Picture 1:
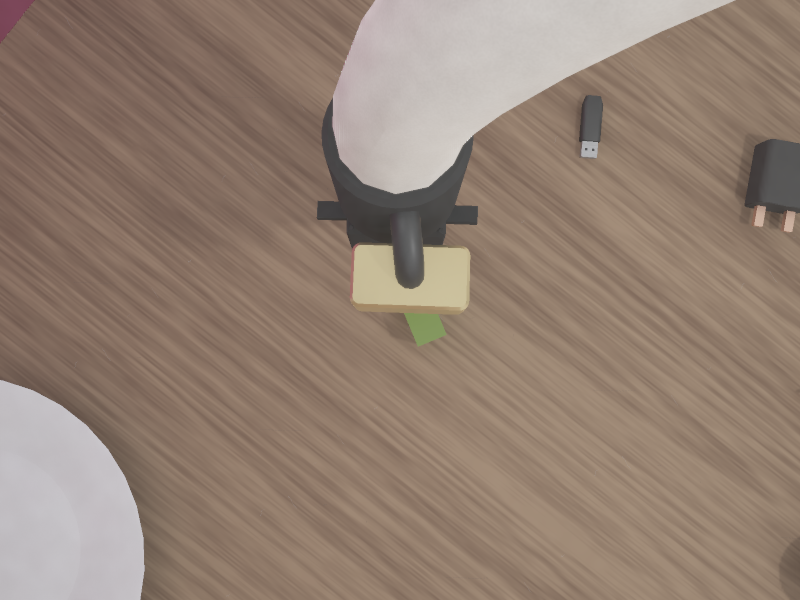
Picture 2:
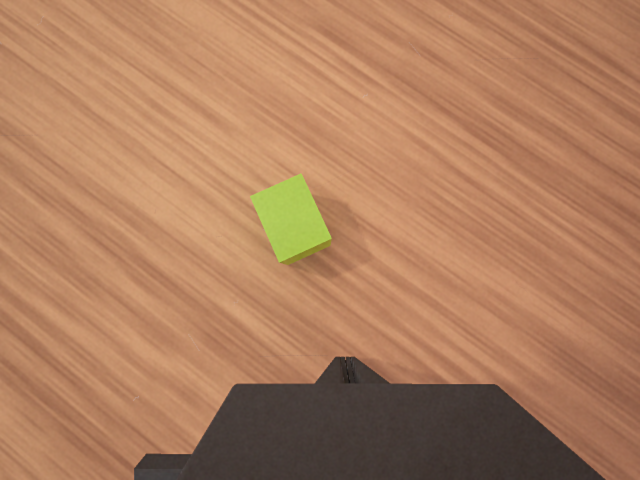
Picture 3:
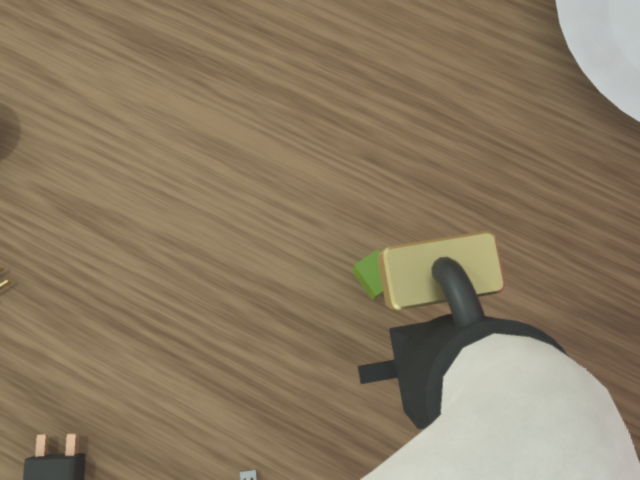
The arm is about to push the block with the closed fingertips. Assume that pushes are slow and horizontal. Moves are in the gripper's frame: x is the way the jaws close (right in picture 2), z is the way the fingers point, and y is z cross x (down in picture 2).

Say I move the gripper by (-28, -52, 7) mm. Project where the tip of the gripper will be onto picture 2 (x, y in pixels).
(278, 247)

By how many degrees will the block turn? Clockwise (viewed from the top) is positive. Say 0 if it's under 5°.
34
